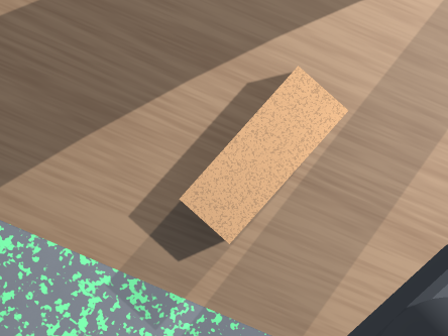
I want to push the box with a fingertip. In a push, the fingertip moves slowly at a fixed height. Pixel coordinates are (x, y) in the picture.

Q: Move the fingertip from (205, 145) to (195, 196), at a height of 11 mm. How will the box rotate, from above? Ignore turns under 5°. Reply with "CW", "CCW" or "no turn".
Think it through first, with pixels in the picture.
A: In the picture, it goes mostly down.
The center of mass is at (264, 154).
The push's line passes left of the center of mass.
Pushing down, left of the center of mass, turns it counterclockwise.
Answer: CCW
